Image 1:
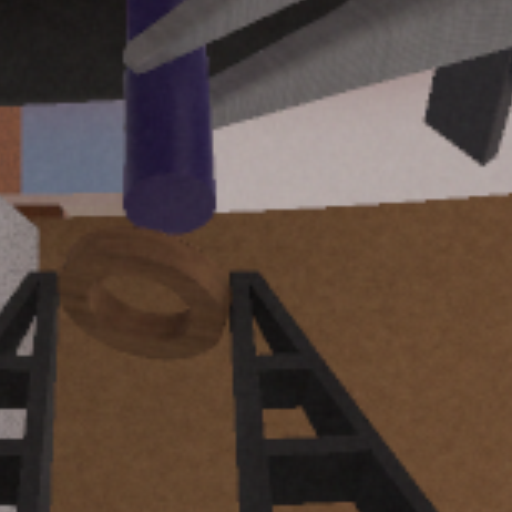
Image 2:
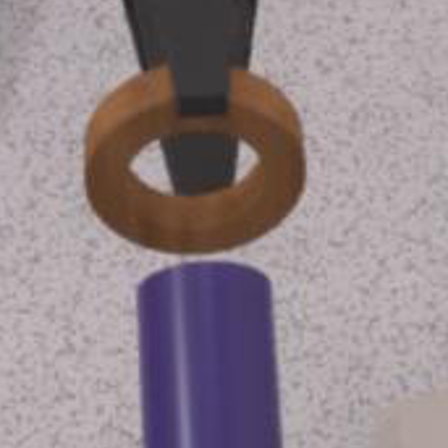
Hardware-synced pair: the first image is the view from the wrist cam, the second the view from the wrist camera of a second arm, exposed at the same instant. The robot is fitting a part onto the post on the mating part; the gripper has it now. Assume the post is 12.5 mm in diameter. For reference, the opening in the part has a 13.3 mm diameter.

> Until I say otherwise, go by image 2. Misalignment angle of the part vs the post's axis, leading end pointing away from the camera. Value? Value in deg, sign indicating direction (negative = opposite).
-15
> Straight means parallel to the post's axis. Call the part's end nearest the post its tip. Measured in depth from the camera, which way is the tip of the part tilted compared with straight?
Toward the camera
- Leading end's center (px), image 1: (149, 281)
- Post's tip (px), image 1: (170, 205)
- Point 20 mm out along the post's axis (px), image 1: (173, 325)
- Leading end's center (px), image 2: (195, 181)
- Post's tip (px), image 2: (204, 291)
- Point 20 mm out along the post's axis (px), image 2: (193, 99)
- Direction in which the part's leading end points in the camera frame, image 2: [0.04, 0.85, -0.53]
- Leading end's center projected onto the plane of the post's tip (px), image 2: (202, 304)
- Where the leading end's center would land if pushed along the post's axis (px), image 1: (148, 206)
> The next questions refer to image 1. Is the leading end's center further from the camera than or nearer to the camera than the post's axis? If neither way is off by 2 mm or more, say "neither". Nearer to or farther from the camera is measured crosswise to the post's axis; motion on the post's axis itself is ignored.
neither
